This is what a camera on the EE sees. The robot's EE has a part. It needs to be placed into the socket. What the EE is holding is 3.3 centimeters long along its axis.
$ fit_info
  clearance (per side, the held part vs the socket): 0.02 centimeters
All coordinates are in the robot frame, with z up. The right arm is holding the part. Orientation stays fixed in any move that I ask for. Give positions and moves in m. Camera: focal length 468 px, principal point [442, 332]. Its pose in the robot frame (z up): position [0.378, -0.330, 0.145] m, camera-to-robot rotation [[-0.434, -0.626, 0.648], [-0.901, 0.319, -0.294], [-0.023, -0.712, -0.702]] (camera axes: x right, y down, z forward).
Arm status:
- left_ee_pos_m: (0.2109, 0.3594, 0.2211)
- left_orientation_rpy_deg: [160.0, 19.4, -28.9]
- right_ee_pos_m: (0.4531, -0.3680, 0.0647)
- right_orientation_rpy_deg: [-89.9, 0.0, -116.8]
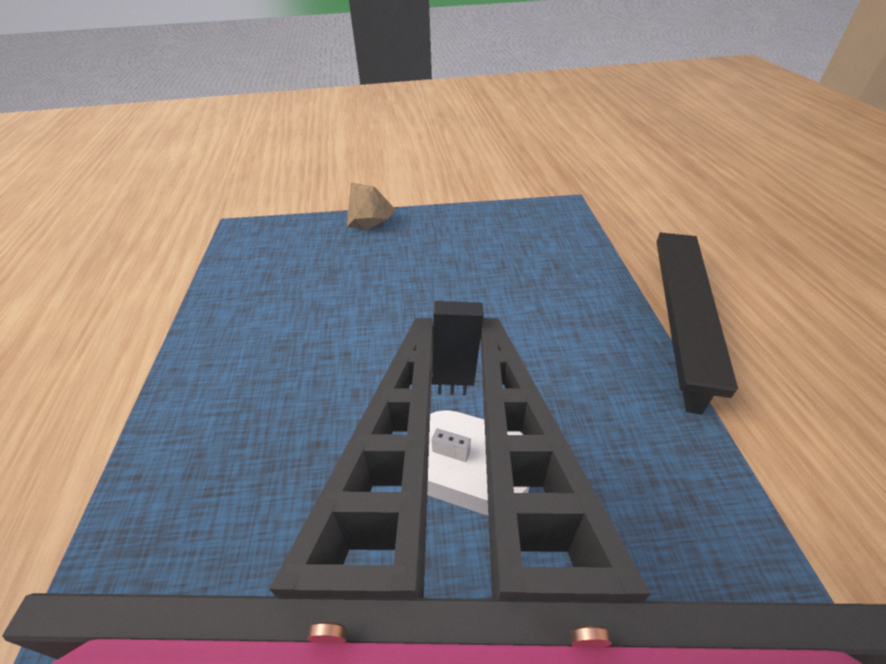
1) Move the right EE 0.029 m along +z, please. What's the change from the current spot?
(0.0000, 0.0000, 0.0290)

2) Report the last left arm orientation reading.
[160.0, 19.4, -28.9]

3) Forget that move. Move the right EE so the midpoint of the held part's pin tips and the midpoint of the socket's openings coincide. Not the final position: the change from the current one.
(-0.0006, 0.0008, -0.0216)
